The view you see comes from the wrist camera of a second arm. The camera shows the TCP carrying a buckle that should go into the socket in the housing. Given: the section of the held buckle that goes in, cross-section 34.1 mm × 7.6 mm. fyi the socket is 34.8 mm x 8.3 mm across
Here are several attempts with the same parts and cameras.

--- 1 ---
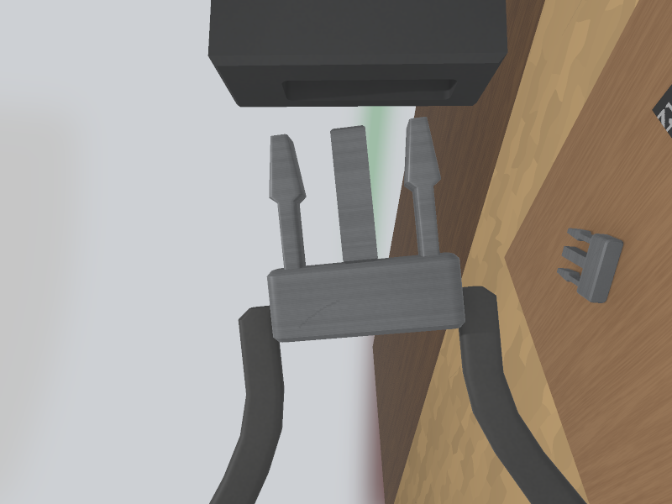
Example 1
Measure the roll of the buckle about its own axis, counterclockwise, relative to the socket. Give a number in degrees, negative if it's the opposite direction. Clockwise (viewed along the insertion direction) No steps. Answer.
+3
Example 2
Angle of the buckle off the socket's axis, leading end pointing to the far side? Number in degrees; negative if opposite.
-8
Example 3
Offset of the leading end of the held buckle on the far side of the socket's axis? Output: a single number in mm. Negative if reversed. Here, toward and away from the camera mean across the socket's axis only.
-0.3
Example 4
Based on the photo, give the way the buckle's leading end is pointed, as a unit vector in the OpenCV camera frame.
[-0.10, -0.99, -0.02]

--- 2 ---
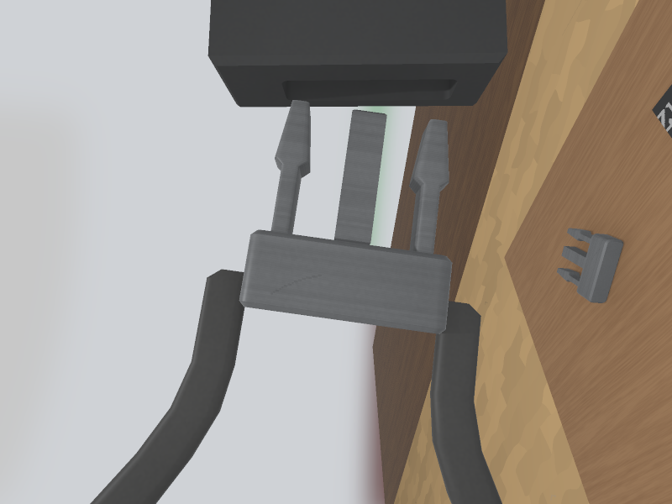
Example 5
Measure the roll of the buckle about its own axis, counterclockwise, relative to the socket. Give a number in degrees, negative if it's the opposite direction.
-3
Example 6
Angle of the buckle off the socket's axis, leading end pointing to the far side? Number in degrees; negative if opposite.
+2
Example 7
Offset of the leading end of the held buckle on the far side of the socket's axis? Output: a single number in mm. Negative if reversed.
+0.1
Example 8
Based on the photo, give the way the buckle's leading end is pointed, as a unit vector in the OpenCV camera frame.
[0.14, -0.98, 0.15]

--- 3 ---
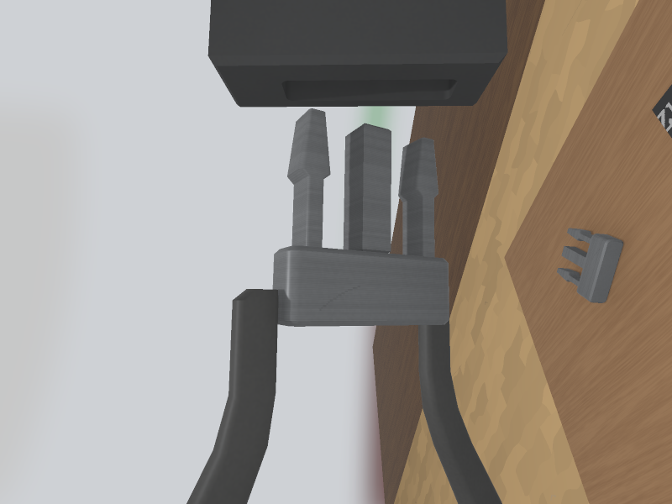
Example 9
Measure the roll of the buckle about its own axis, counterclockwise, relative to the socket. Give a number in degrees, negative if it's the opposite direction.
-31
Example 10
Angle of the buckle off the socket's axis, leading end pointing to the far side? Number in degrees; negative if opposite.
0
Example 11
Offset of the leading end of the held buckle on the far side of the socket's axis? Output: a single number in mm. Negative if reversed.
+4.7
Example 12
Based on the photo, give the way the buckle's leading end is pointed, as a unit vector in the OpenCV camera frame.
[0.02, -0.99, 0.12]
